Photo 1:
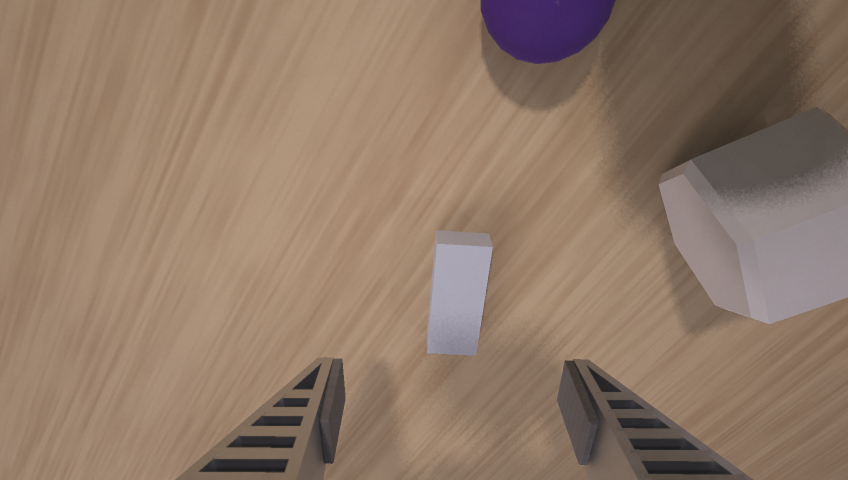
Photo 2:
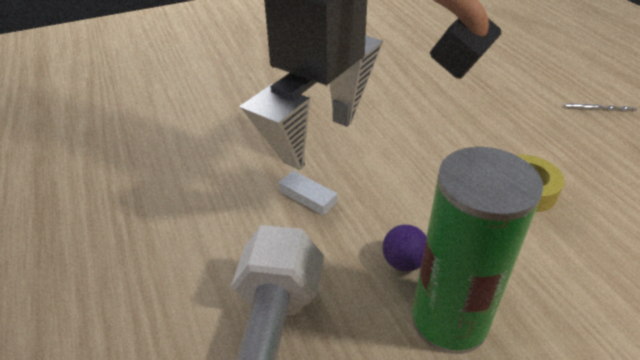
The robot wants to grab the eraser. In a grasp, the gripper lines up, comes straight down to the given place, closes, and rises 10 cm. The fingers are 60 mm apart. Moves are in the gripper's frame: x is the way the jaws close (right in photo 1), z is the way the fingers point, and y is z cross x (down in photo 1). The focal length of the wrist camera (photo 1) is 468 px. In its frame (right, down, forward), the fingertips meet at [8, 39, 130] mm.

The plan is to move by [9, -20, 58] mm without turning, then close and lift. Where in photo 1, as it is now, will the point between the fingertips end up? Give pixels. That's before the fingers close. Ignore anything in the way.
[470, 226]

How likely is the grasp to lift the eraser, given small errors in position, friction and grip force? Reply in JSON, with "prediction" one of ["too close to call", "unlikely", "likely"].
{"prediction": "too close to call"}
